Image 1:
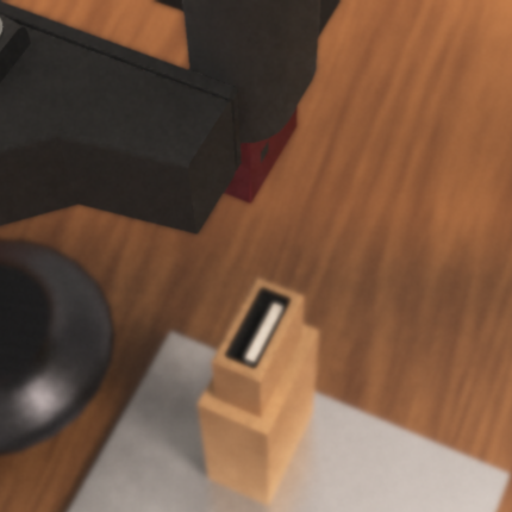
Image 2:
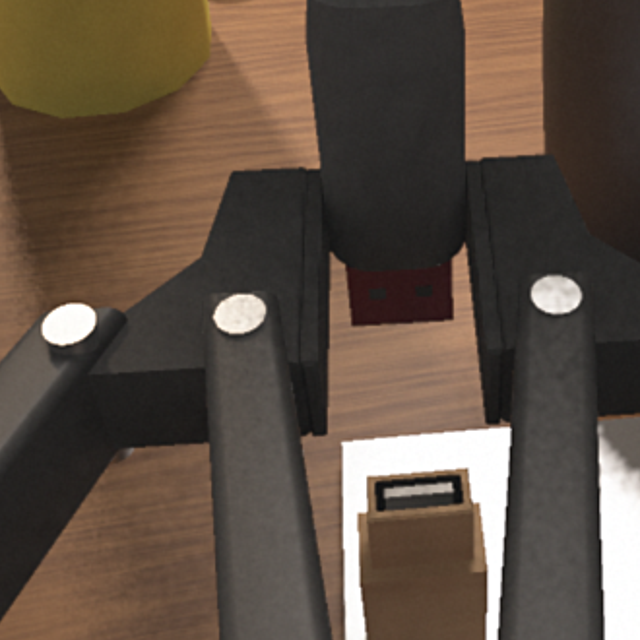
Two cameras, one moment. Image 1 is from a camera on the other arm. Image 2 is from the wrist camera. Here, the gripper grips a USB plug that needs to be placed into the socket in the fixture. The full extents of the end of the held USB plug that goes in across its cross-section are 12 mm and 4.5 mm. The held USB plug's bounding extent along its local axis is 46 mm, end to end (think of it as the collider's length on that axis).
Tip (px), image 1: (257, 158)
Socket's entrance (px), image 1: (258, 327)
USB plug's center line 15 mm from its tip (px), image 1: (255, 68)
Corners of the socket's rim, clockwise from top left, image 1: (261, 285), (292, 298), (255, 370), (223, 356)
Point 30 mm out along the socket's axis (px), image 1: (255, 208)
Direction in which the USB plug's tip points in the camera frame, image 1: [0.03, 0.50, 0.86]
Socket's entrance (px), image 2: (418, 492)
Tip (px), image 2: (402, 310)
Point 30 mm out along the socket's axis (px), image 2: (411, 357)
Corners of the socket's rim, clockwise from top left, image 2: (374, 481), (461, 473), (464, 504), (375, 512)
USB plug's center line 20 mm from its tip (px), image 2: (394, 186)
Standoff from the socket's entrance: 38.9 mm
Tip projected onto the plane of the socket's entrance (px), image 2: (412, 493)
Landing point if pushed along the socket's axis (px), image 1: (260, 322)
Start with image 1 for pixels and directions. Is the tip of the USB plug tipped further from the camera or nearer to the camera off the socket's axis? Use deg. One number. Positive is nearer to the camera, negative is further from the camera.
0
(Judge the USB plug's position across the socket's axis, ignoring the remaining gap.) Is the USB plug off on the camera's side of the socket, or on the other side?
the other side
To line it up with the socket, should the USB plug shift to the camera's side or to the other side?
the camera's side
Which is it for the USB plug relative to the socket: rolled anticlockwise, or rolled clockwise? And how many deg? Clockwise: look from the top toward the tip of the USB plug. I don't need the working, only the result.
1° clockwise
